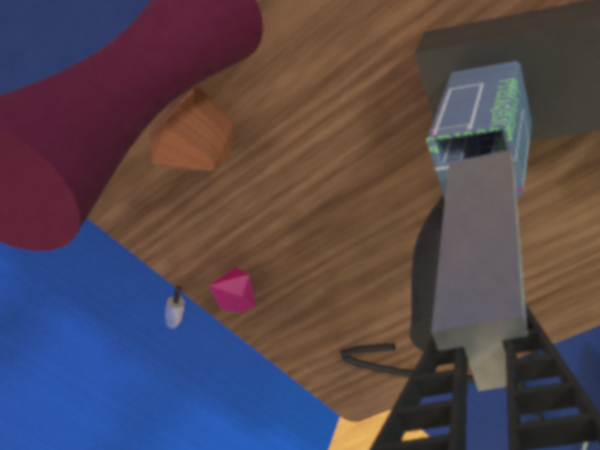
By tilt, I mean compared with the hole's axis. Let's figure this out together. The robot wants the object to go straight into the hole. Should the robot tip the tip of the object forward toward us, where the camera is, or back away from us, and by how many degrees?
Forward toward us, 6 degrees.
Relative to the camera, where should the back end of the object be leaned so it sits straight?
Away from the camera
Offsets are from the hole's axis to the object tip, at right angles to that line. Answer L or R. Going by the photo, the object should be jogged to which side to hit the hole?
L
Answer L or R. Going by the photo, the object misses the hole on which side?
R
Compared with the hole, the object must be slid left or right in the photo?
Left
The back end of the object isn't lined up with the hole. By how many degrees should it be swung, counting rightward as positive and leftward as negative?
-5°
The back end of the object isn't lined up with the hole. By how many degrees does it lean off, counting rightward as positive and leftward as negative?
+5°
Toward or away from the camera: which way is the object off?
Toward the camera
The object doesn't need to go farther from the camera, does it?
Yes, it does.
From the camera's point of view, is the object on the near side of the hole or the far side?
The near side.
